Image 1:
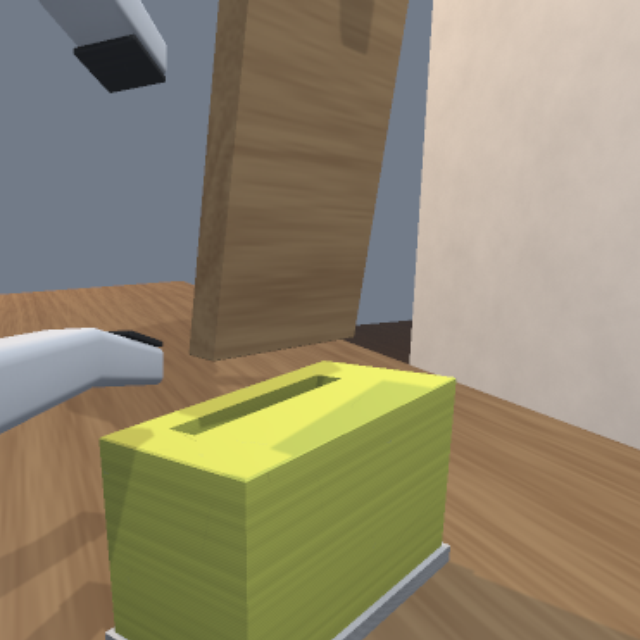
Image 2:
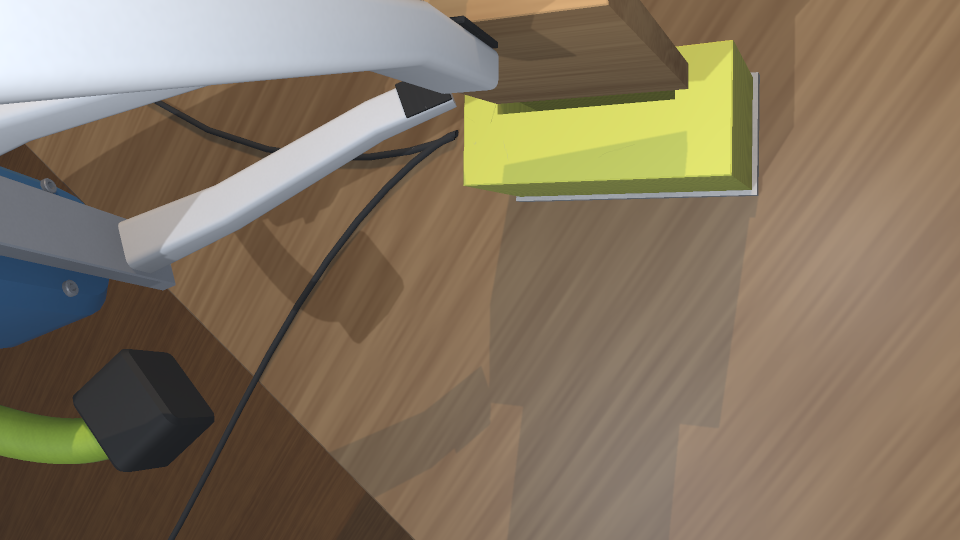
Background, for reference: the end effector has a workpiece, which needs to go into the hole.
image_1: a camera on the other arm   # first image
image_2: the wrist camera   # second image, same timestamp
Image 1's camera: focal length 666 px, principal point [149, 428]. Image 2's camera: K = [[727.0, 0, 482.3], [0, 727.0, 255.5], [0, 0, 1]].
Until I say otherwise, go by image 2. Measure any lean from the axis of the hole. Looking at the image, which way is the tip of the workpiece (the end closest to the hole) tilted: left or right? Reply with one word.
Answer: left
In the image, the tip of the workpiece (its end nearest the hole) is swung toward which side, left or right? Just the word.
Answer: left
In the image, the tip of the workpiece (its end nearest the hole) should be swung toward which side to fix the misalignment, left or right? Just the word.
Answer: right
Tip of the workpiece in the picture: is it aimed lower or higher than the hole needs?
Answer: higher
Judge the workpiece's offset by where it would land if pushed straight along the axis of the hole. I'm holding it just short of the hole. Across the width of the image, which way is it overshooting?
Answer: To the right.
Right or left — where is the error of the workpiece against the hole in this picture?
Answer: Right
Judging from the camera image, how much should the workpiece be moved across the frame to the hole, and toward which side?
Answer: 5.8 mm toward the left
